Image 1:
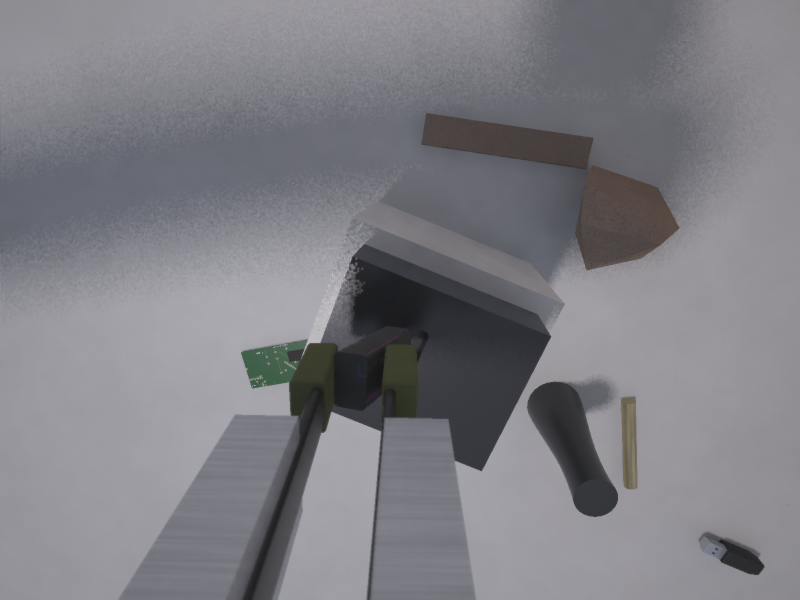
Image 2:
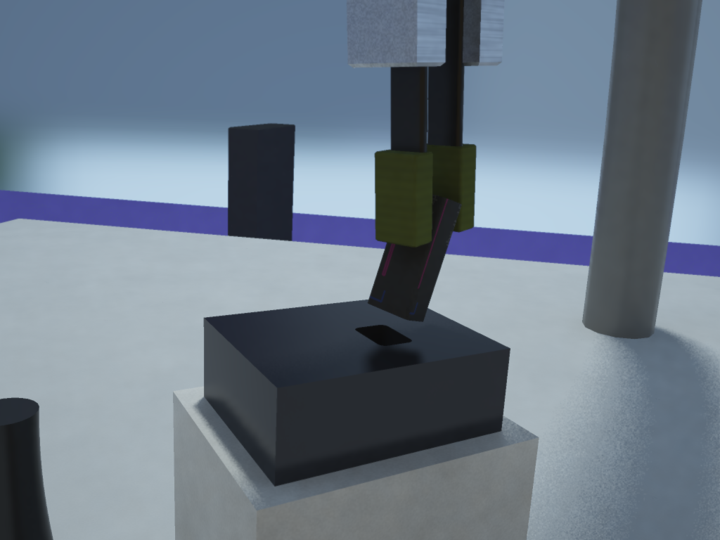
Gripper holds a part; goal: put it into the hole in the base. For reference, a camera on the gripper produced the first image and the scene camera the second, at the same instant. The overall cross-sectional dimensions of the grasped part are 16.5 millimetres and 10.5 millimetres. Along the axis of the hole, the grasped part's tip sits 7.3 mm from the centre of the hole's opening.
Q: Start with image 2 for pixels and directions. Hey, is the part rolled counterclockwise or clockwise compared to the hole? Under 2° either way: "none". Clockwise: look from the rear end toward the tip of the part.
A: counterclockwise
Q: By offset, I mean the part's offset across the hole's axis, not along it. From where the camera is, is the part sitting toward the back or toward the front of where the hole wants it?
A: back
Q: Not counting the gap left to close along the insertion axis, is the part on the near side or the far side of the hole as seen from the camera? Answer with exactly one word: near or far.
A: far
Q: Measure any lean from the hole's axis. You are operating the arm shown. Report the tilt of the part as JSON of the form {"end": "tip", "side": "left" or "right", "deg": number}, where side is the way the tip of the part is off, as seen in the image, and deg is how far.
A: {"end": "tip", "side": "left", "deg": 14}
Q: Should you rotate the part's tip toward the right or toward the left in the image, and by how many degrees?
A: Toward the right, 14°
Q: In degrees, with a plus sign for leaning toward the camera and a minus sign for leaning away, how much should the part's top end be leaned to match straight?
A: +9°
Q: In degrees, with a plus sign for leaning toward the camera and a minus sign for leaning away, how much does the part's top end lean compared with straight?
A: -9°
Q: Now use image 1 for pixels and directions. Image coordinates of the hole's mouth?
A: x=406, y=348
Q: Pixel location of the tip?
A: x=396, y=350
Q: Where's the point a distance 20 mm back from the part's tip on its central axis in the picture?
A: x=374, y=364
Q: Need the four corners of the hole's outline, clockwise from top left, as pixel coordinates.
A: x=399, y=321, x=430, y=333, x=412, y=375, x=382, y=363
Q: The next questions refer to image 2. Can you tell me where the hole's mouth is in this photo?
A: x=383, y=334
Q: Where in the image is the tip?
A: x=395, y=312
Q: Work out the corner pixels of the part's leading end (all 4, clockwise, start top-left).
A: x=365, y=302, x=384, y=304, x=425, y=322, x=406, y=320
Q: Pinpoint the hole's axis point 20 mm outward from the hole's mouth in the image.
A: x=386, y=272
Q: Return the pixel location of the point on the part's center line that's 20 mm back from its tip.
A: x=415, y=251
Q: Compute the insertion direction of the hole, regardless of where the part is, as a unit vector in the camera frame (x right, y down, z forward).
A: [-0.05, 0.97, 0.24]
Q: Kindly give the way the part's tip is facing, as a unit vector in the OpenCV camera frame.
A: [-0.30, 0.95, 0.09]
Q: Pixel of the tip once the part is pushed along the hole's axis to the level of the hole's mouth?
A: x=393, y=334
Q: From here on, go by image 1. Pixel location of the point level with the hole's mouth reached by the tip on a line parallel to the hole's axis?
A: x=398, y=342
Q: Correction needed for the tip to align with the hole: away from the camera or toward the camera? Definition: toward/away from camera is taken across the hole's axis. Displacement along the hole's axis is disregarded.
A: away
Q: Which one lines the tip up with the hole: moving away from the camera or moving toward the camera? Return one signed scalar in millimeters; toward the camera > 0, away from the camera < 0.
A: -1.5
